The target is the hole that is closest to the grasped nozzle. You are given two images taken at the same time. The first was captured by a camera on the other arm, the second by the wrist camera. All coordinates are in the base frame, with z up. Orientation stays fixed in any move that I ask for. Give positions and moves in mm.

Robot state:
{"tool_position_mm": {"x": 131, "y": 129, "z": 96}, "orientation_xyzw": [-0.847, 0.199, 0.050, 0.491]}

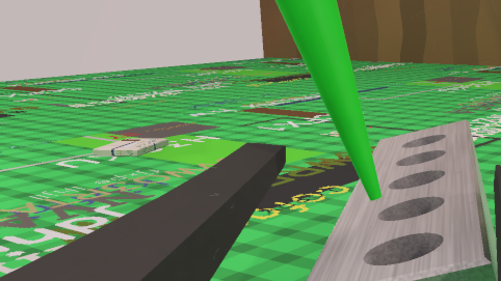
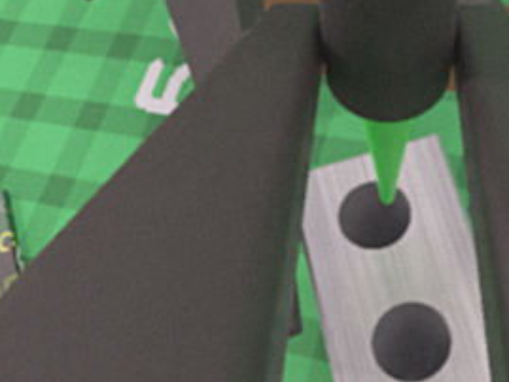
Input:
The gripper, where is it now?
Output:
{"x": 131, "y": 129, "z": 96}
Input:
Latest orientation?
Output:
[-0.847, 0.199, 0.050, 0.491]
